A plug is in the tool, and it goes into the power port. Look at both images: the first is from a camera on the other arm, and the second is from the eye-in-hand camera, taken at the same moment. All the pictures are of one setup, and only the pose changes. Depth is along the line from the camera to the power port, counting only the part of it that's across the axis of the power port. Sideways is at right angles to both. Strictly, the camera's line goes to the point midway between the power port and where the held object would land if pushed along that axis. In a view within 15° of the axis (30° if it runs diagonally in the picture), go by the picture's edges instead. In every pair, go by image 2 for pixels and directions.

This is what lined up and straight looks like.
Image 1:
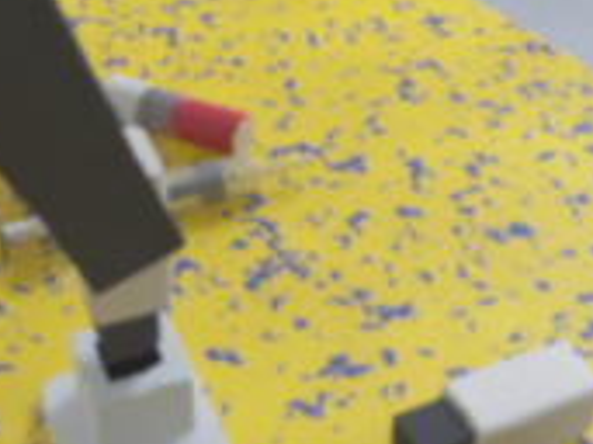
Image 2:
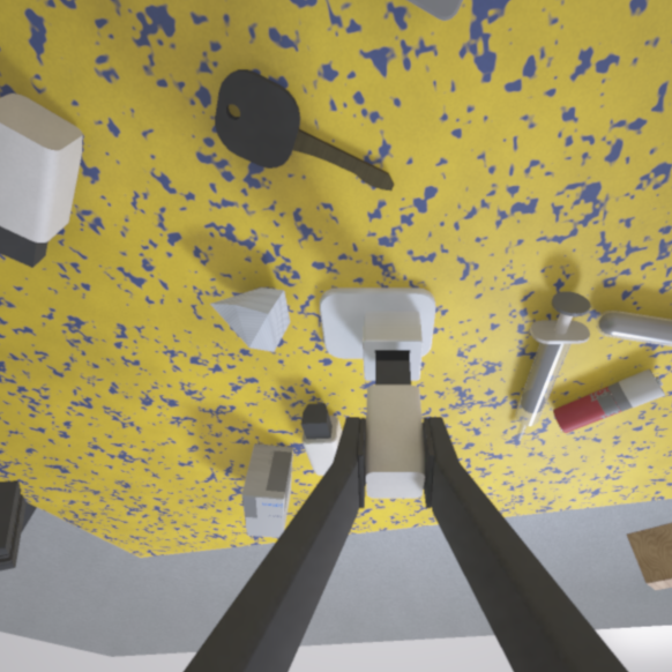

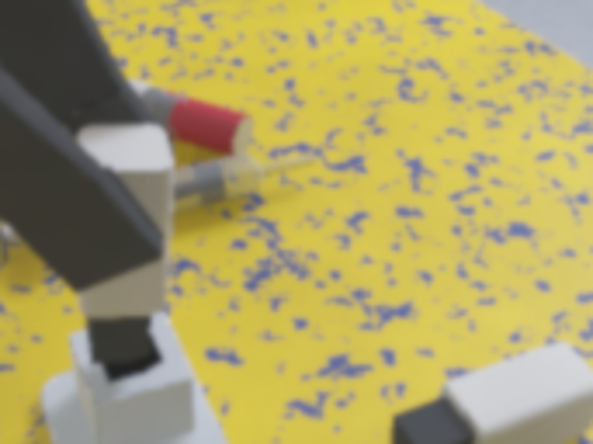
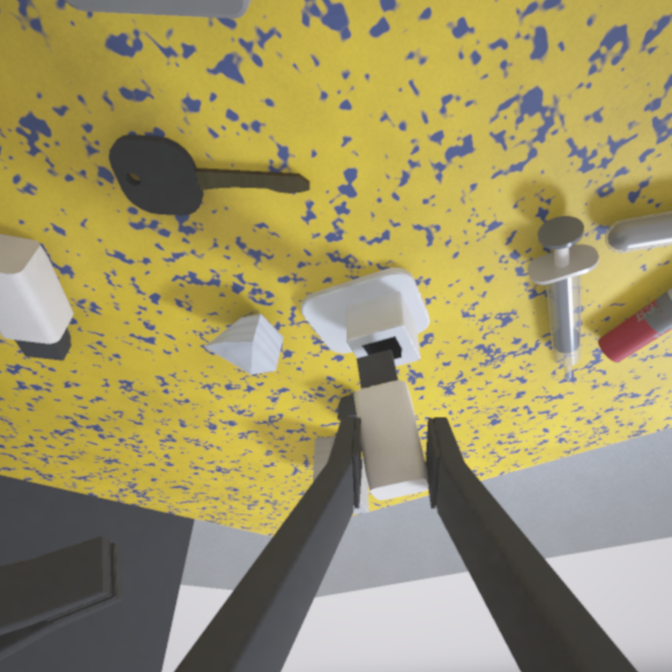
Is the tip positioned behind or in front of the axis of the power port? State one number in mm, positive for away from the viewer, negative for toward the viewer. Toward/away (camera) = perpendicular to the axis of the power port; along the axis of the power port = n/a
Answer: -2.0

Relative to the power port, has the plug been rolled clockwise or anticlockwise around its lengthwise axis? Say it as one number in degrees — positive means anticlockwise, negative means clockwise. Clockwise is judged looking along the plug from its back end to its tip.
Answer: -9

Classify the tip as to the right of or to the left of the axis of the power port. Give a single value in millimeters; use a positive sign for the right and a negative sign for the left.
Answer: -3.2

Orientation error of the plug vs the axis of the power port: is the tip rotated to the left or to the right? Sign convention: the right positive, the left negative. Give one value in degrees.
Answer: -7
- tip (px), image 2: (376,362)
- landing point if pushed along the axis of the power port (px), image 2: (376,348)
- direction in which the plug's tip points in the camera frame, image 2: [-0.16, -0.85, 0.50]

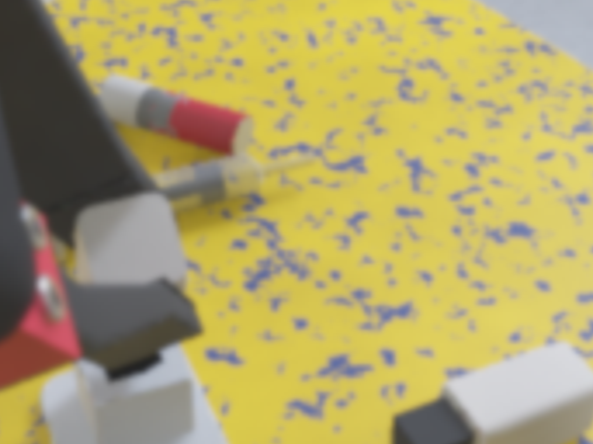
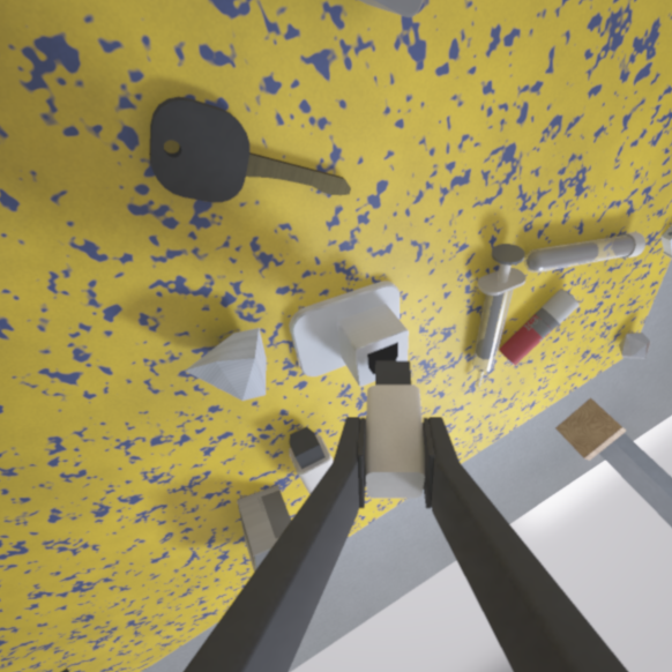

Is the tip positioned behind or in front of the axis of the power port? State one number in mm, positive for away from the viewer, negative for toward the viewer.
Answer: -0.1

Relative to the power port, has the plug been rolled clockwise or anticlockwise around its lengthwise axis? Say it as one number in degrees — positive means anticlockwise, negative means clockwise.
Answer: -2

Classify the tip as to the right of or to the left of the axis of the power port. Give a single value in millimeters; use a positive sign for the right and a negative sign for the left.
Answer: 0.0

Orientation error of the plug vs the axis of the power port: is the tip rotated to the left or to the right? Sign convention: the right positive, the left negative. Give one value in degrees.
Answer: +24
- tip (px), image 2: (392,372)
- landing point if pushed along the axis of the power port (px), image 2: (383,359)
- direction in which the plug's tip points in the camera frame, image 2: [0.00, -0.73, 0.68]

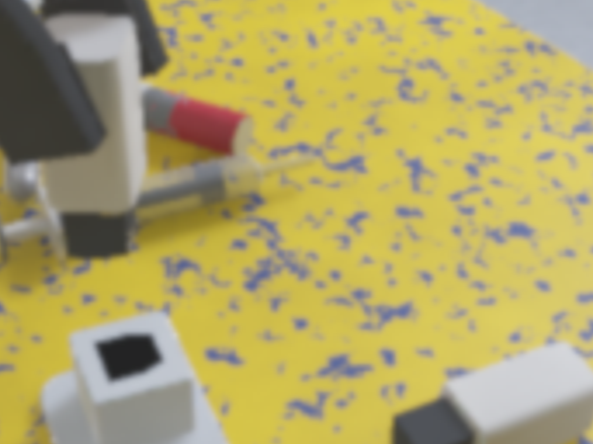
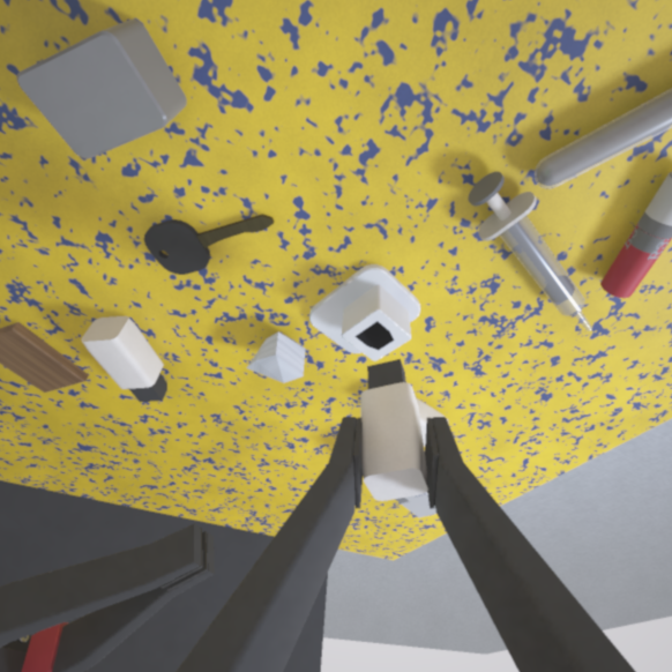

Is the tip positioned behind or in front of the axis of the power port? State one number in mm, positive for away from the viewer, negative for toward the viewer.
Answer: -6.3

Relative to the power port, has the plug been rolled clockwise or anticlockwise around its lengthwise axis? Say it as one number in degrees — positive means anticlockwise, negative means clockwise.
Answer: -26

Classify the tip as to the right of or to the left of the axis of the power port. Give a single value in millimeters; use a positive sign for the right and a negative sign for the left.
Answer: +4.8

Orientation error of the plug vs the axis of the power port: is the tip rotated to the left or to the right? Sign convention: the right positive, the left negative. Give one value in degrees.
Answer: -2
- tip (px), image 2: (388,373)
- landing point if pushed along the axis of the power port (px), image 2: (386,326)
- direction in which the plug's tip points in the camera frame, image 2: [-0.05, -0.72, 0.70]

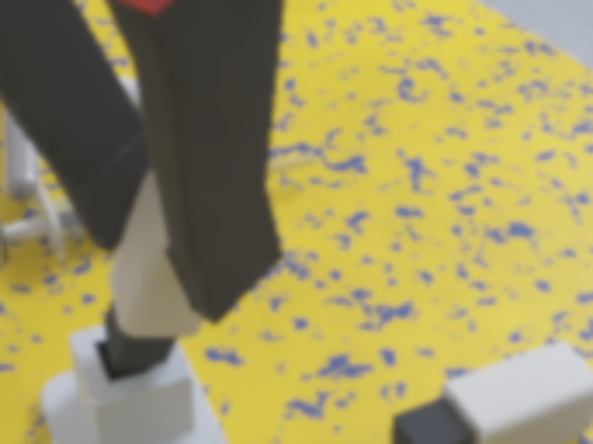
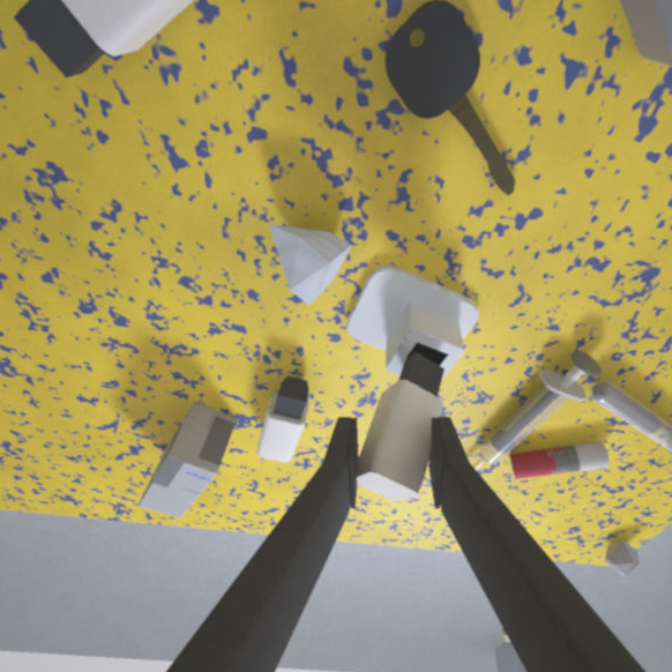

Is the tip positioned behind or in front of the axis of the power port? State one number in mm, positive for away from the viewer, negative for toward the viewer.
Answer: +0.7

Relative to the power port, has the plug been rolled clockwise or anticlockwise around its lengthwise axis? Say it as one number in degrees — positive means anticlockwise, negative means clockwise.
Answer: -5

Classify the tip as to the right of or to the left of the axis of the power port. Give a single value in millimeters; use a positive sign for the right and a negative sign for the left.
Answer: -1.3

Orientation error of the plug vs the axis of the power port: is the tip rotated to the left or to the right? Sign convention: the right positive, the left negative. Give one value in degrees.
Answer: +17
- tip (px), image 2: (421,366)
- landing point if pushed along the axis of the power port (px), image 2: (420,362)
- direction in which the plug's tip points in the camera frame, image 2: [0.29, -0.80, 0.53]
